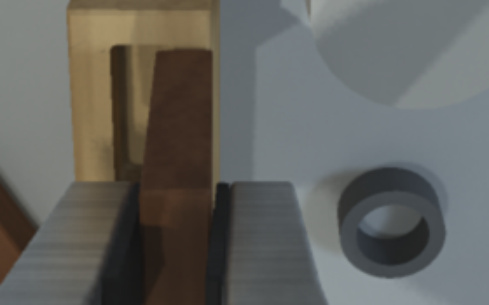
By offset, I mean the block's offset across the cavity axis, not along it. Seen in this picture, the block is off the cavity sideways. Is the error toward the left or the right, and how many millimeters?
Toward the right, 6.6 mm
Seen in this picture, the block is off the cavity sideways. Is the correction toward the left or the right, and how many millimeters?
Toward the left, 6.6 mm
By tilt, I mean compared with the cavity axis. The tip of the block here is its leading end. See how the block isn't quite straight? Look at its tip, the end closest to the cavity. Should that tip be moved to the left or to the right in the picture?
Right
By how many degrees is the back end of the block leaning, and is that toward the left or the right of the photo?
3°, toward the right.
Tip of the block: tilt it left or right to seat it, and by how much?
Right by 3°
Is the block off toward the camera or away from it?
toward
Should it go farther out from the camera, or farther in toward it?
Farther out from the camera, 1.6 mm.
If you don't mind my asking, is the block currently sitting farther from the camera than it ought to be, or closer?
closer
